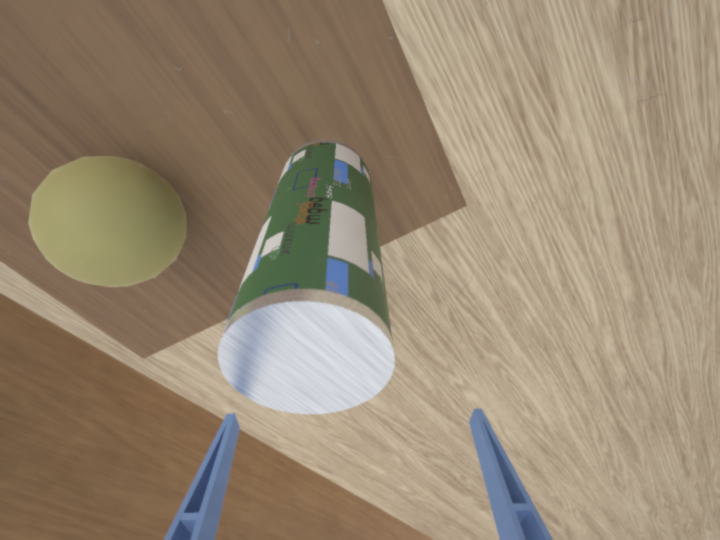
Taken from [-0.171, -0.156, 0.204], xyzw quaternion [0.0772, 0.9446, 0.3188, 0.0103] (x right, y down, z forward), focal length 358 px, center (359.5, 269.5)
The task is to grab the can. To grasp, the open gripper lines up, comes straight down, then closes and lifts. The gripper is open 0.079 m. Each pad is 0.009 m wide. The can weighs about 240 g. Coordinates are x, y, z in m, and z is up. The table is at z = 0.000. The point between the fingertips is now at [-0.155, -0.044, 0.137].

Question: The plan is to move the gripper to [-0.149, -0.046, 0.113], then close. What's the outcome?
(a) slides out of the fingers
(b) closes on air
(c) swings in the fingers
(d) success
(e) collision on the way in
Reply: a
